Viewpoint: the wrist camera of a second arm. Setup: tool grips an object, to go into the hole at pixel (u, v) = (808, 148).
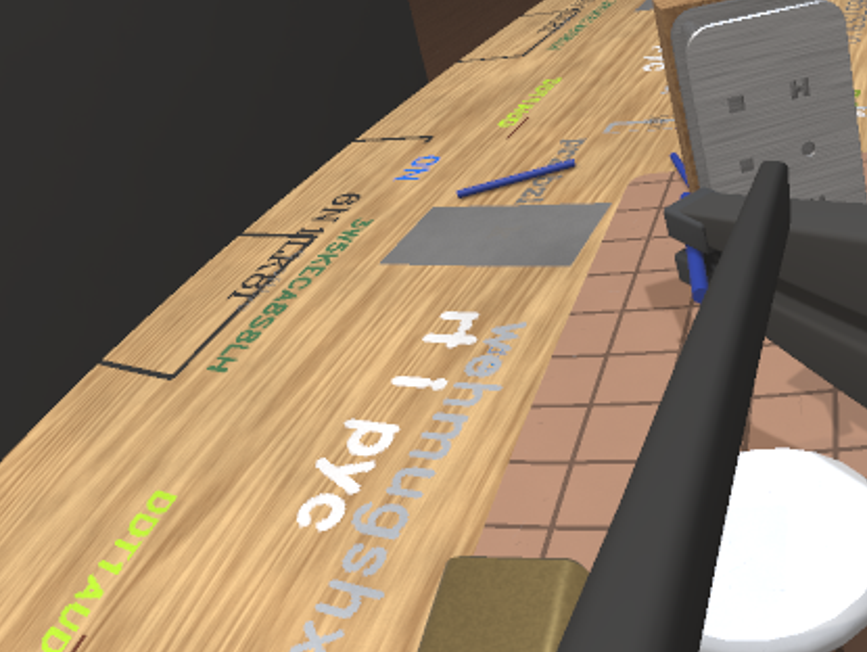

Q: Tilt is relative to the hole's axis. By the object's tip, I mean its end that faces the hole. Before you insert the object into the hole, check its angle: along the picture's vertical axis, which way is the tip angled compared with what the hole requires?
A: Down
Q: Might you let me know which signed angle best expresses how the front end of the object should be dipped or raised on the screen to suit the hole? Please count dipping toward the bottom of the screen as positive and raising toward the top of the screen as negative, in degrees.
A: -4°
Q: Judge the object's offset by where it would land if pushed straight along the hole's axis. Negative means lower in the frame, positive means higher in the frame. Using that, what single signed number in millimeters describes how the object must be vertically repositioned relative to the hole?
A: +4.9 mm
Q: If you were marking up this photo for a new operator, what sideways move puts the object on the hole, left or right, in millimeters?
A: Right, 41.3 mm
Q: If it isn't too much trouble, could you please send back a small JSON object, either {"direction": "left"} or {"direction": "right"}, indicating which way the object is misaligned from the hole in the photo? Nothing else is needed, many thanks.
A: {"direction": "left"}
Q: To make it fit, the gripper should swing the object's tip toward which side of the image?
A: Left
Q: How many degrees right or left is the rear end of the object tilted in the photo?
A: 9° left.
